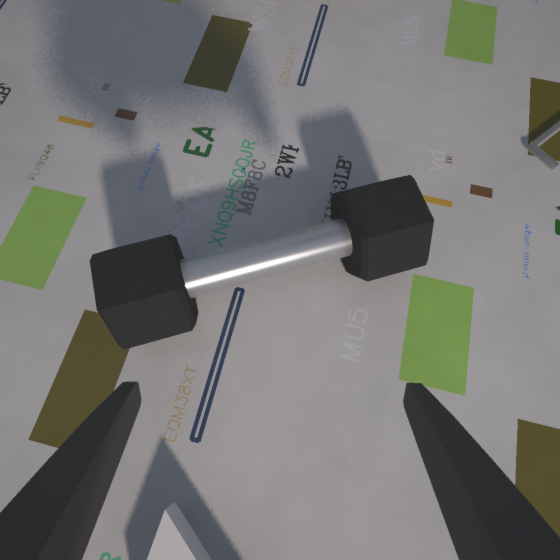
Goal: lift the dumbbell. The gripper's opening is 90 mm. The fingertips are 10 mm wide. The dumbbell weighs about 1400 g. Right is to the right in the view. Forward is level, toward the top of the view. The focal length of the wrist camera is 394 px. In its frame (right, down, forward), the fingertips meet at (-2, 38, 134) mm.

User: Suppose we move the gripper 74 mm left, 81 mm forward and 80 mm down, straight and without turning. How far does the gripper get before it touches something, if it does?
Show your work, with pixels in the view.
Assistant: Path of the gripper's tip: (273, 391) to (149, 260)
Height above the table: 109 mm to 29 mm
After 122 mm, a finger hits the dumbbell at (236, 275).
Answer: About 122 mm

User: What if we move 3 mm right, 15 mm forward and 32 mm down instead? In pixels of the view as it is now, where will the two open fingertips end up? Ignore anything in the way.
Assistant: (173, 361) and (383, 362)

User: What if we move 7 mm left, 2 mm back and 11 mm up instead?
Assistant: (107, 393) and (395, 394)

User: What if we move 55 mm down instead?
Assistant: (177, 399) and (368, 400)

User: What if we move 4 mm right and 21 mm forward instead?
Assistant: (158, 328) and (409, 330)

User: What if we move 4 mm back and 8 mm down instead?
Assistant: (145, 403) and (399, 404)

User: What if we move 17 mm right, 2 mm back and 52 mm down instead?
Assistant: (213, 404) and (407, 405)
